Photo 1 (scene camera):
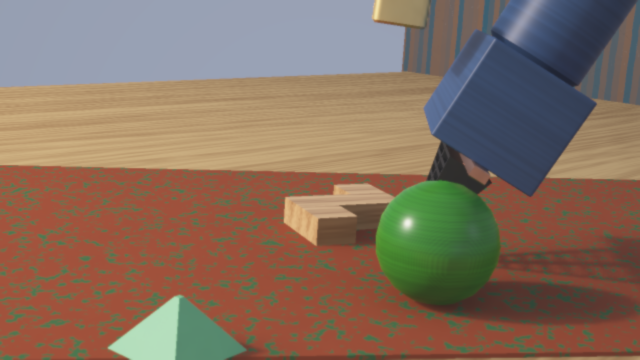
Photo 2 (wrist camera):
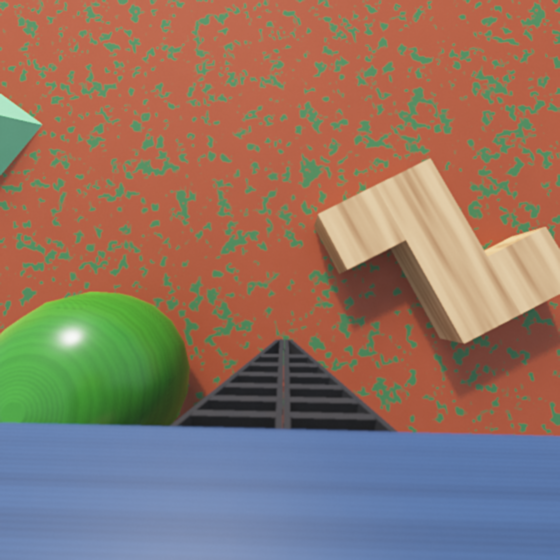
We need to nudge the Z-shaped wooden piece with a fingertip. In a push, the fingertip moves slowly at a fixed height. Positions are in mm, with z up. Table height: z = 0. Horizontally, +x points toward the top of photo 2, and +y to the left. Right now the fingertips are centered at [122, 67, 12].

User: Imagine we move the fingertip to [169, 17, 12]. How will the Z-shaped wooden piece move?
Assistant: It slides, and turns clockwise by about 10° (seen from above).
